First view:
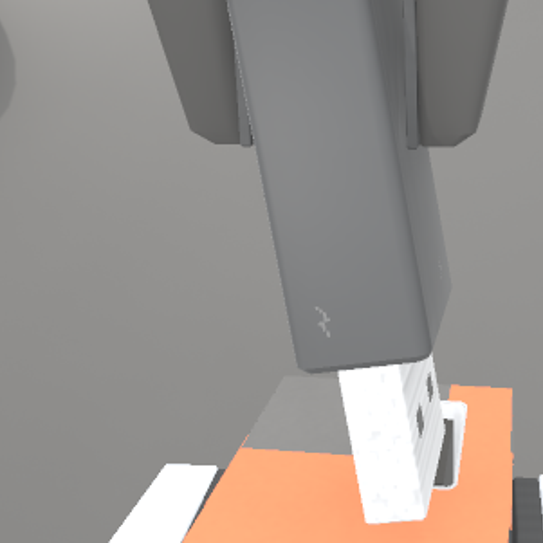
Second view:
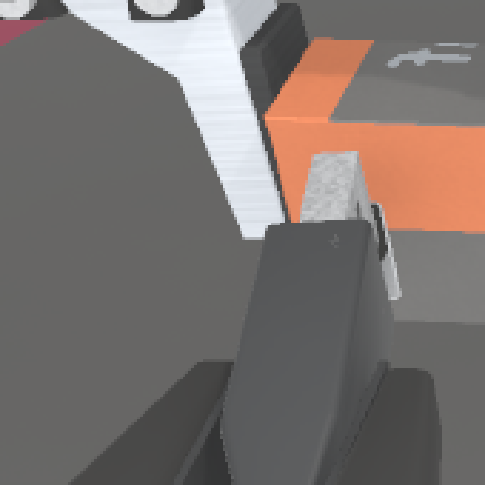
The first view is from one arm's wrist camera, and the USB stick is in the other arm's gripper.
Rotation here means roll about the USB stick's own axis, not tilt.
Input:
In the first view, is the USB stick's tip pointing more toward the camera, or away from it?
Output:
away
